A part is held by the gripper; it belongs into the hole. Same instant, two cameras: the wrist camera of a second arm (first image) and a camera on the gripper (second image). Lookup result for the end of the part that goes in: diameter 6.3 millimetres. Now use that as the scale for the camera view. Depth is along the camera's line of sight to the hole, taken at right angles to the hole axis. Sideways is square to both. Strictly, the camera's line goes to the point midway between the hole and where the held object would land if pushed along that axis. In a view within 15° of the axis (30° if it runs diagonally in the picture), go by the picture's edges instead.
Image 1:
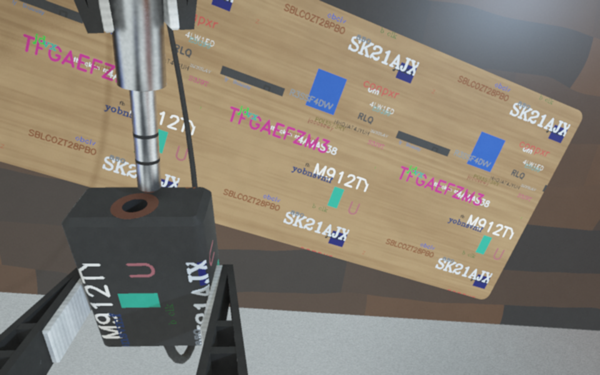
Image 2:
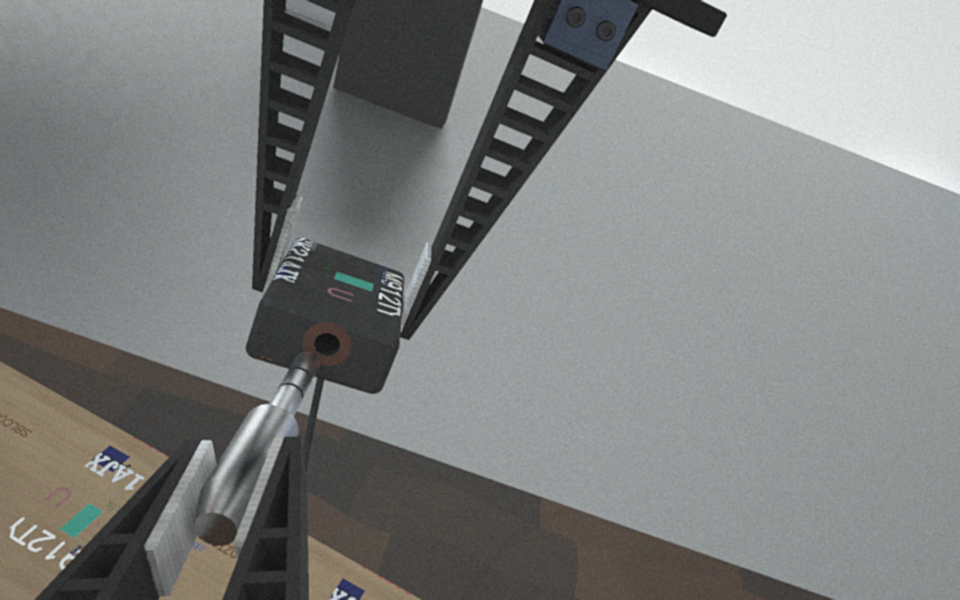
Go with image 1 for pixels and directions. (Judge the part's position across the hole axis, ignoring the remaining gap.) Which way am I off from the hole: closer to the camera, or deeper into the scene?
Deeper into the scene.
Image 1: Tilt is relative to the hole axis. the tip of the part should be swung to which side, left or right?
right
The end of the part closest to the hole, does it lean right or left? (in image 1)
It leans left.
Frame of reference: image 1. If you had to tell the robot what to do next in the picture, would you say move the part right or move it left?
I'd say move it left.
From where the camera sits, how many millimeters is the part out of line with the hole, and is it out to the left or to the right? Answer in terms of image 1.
5 mm, to the right
